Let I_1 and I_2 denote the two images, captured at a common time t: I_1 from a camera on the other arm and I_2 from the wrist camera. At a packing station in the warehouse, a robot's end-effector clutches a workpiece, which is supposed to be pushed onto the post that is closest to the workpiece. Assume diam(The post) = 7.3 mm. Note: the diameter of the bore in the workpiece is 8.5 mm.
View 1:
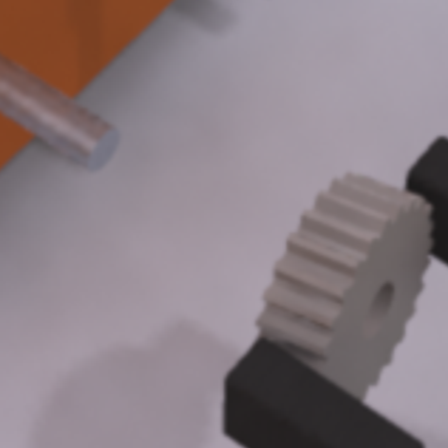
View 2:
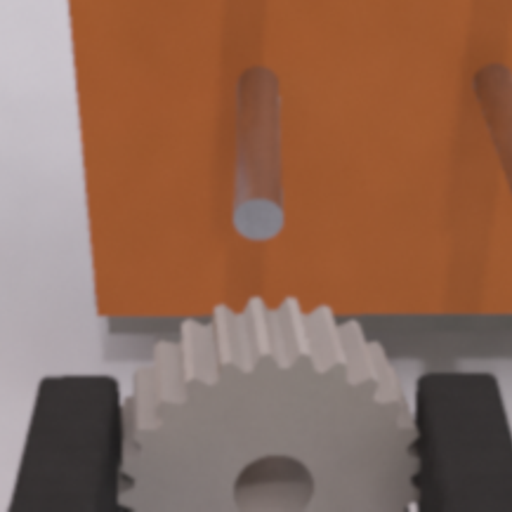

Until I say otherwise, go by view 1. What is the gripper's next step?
Swing the workpiece's back end 10° down in the image and 5° away from the camera, pivoting on its leading end. Then guide it straight on.
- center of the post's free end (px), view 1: (104, 150)
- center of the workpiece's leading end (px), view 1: (313, 283)
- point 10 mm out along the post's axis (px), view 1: (158, 185)
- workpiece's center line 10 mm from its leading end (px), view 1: (377, 310)
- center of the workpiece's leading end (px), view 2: (262, 424)
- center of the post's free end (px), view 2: (258, 219)
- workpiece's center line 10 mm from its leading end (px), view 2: (273, 488)
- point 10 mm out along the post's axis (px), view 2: (258, 265)
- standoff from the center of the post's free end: 36.8 mm
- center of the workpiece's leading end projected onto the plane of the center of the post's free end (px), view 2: (261, 219)
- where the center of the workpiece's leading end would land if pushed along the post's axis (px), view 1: (106, 148)
